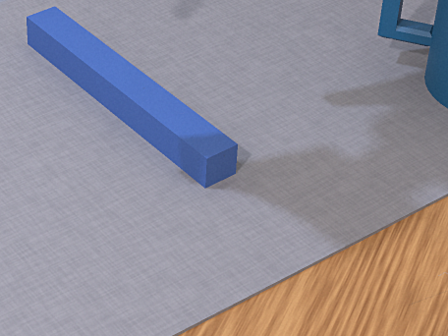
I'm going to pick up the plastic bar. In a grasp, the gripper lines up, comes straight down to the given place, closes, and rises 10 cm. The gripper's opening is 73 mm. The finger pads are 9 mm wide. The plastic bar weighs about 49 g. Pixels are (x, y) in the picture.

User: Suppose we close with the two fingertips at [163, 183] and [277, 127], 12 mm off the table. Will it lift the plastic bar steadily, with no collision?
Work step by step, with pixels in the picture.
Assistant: Way in: clear.
The fingers overlap it by 7 mm from their tips.
Width at the pads: 18 mm
Once gripped, the pads press on it head-on.
Weight: about 49 g
Center of mass: [124, 90], 74 mm horizontally from the middle of where it's gripped
The pads can hold that.
Answer: Yes.
